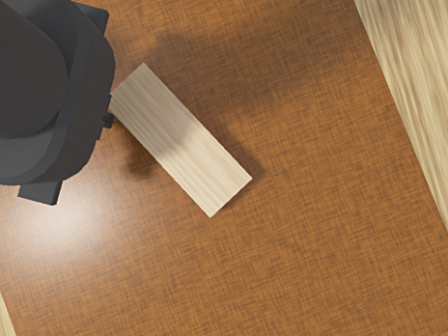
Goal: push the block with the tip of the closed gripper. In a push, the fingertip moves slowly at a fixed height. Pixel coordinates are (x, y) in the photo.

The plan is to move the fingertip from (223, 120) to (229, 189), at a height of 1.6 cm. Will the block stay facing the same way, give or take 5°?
No.

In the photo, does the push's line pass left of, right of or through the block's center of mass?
Right of it

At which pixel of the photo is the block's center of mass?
(179, 141)

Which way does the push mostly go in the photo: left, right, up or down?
down
